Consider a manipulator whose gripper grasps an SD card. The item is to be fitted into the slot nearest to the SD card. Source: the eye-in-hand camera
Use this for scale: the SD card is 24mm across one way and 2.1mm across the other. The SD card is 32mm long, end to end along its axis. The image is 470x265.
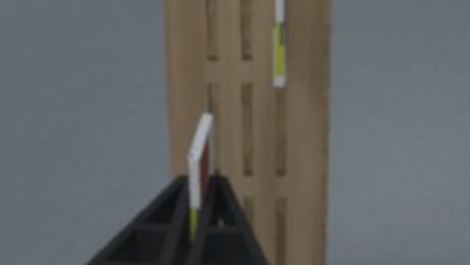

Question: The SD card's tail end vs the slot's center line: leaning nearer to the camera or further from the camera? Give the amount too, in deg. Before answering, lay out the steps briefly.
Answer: Leading end at (210, 163)
30 mm back along its center line: (197, 214)
If it were straight, that would be at (194, 225)
The difference has a component of 11.7 px nearer to the camera
At about 4.51 px/mm, that's 11.7 / 4.51 = 2.6 mm
Its tail end leans asin(2.6 / 30) = 5° that way, so its leading end points further from the camera
Final answer: 5° nearer
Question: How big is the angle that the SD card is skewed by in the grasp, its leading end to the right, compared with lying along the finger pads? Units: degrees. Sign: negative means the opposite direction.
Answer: -2
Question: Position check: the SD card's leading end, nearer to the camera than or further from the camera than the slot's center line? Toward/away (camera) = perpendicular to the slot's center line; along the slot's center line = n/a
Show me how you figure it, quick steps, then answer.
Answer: Leading end at (210, 163), slot at (214, 131)
Gap along the axis ≈ 13.8 mm
Pushed straight in, it lands at (215, 140)
Its miss has a component of 8.7 px further from the camera
Scale that way ≈ 3.78 px/mm
Offset = 8.7 / 3.78 = 2.3 mm
Final answer: Further
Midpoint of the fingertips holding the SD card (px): (203, 193)
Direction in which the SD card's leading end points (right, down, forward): [-0.02, -0.11, 0.99]
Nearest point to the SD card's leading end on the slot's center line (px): (209, 153)
